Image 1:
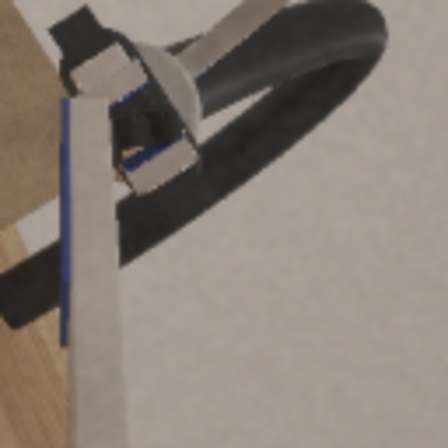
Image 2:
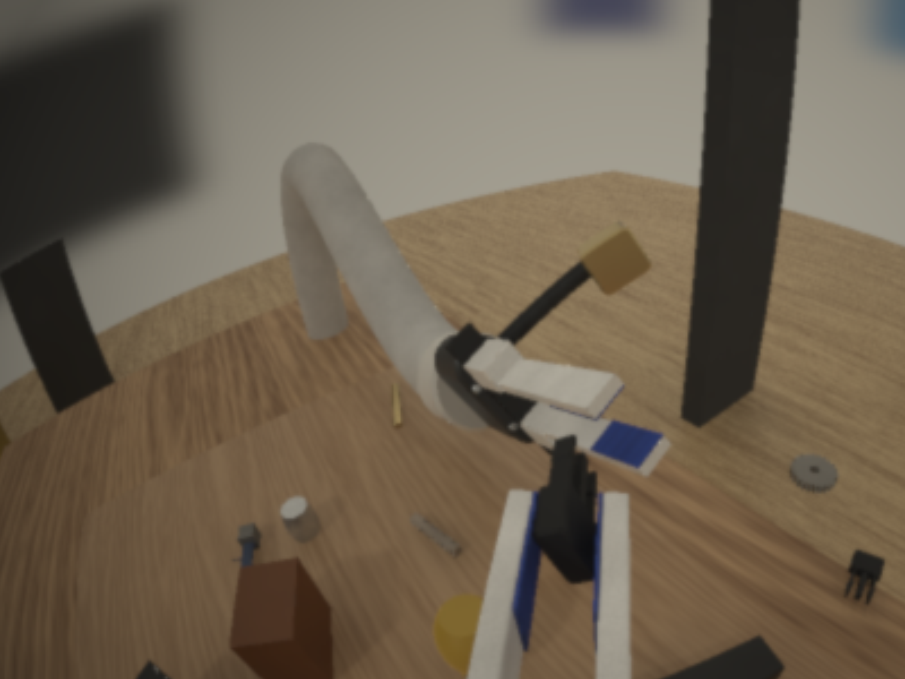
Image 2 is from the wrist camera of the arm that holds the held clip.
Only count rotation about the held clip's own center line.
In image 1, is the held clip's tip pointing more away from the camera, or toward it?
toward

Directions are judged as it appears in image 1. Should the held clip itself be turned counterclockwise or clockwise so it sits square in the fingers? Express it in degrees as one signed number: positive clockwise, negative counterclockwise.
-22
